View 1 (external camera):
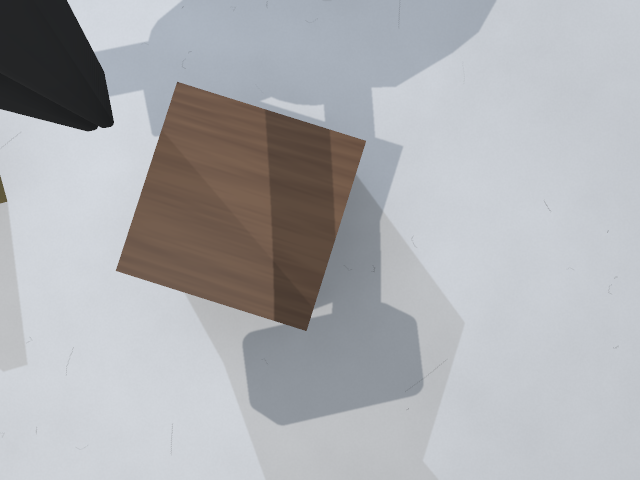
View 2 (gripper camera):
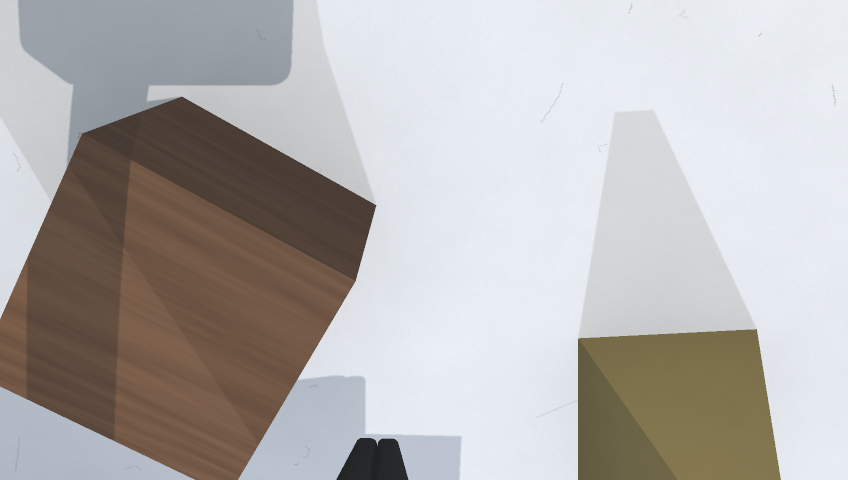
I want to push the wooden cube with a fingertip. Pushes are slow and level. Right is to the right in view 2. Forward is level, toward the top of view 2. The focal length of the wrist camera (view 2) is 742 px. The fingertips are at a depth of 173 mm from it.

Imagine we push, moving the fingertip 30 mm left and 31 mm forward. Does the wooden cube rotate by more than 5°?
No
